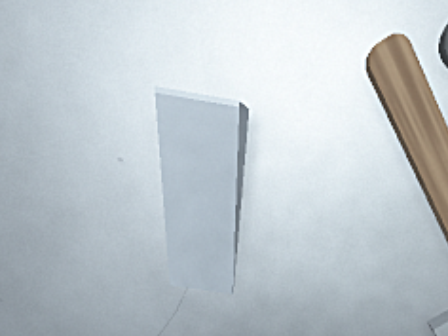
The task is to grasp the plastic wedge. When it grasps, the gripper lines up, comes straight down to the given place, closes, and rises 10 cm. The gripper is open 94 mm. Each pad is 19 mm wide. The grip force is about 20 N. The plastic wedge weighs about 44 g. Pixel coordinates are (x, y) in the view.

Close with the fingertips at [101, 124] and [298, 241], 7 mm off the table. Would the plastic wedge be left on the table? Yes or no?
No
